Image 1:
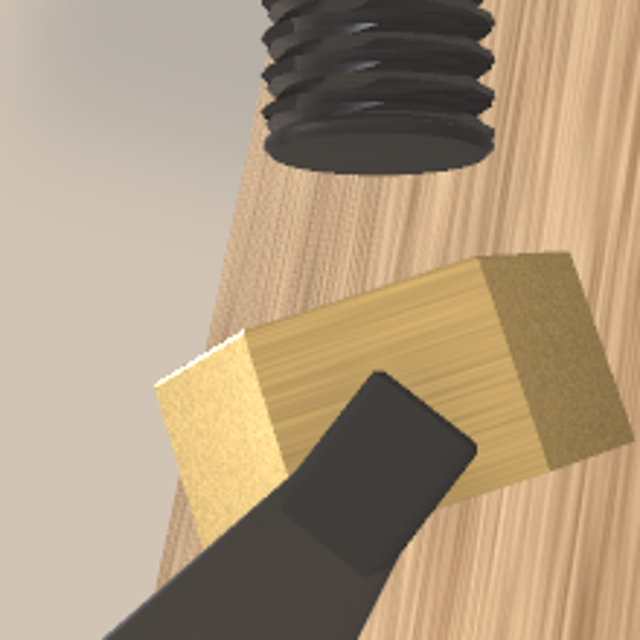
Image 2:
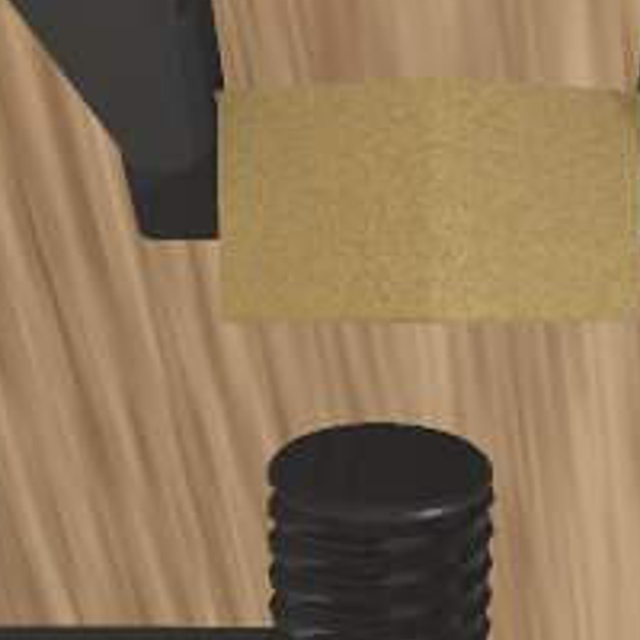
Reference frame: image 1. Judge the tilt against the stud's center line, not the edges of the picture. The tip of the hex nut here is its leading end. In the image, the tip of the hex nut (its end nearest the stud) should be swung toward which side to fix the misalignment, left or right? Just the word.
right

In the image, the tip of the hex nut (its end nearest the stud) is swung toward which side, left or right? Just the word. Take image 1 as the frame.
left

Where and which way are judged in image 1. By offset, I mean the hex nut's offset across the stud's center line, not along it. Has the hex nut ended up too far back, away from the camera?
Yes

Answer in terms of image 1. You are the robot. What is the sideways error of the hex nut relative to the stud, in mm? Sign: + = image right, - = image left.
-1.4 mm

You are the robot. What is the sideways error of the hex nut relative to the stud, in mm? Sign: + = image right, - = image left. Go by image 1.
-1.4 mm
